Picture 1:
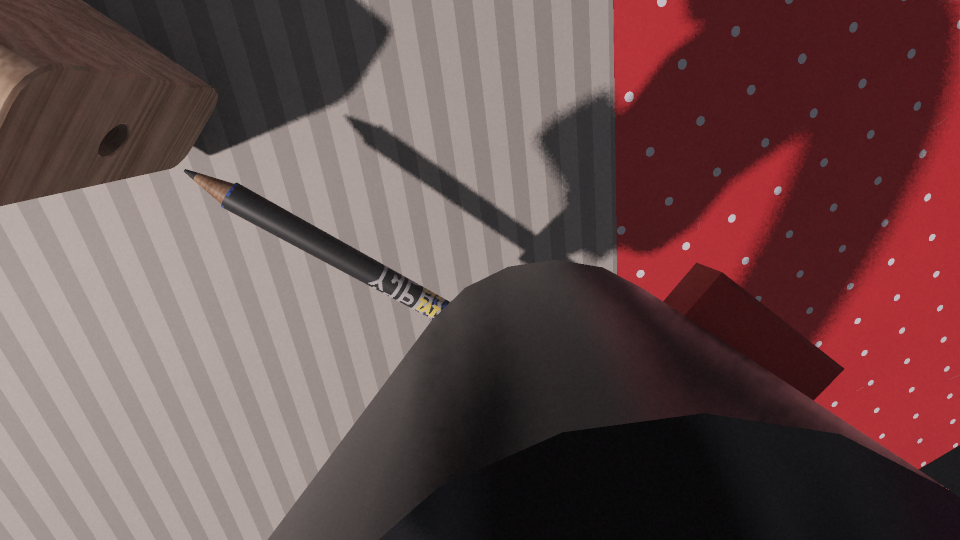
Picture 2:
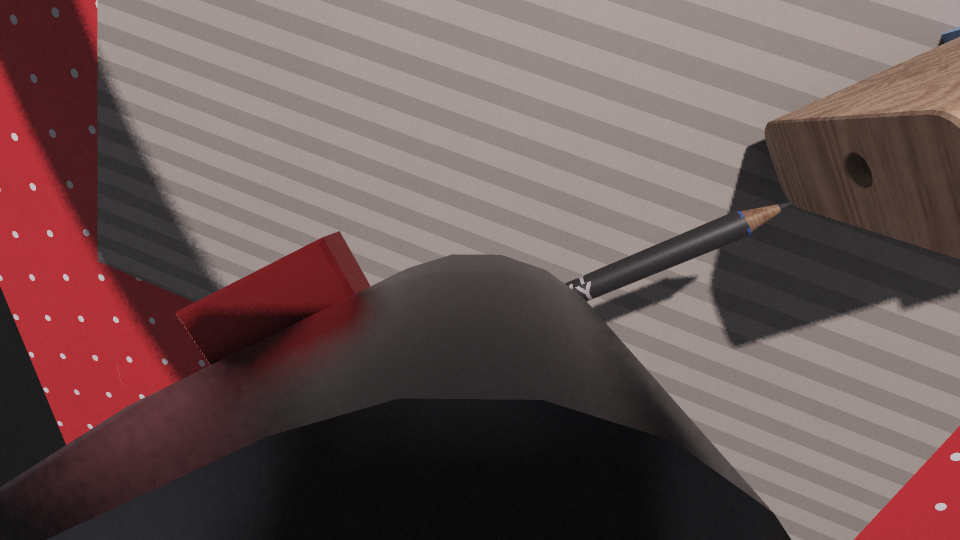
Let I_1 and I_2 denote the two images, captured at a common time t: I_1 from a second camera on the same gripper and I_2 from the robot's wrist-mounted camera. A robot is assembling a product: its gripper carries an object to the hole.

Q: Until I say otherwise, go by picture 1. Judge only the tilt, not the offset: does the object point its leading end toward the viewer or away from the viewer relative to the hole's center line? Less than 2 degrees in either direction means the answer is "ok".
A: ok

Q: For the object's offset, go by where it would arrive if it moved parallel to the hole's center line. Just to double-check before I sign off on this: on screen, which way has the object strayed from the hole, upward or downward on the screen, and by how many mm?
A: Upward, 2.7 mm

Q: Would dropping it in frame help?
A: Yes

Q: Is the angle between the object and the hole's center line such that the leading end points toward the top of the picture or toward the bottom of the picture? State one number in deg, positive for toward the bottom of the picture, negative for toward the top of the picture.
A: 2

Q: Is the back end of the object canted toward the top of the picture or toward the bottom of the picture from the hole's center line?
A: Up

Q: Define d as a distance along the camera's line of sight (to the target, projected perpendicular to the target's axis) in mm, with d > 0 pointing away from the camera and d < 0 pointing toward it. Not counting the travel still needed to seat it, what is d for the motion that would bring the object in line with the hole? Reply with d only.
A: -0.9

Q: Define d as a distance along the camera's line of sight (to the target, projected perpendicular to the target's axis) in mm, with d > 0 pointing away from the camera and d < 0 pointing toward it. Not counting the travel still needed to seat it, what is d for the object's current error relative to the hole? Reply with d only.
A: 0.9

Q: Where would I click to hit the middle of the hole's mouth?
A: (114, 141)

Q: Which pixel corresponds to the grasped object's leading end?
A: (184, 170)

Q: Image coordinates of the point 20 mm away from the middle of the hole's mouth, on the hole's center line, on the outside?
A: (190, 185)

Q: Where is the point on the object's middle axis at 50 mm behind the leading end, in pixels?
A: (345, 258)

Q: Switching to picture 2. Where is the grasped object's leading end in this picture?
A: (790, 203)

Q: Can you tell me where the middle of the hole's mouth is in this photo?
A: (857, 171)

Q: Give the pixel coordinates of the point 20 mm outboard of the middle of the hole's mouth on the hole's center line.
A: (777, 202)

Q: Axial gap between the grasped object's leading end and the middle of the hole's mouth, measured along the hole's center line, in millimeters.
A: 16.5 mm

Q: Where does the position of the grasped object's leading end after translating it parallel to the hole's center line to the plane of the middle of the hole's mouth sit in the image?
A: (856, 178)

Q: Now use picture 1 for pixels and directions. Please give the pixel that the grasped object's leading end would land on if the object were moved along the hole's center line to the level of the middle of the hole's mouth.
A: (122, 133)

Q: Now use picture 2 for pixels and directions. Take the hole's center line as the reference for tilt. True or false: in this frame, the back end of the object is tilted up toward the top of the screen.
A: False

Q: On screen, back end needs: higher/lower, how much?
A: Higher, 2°
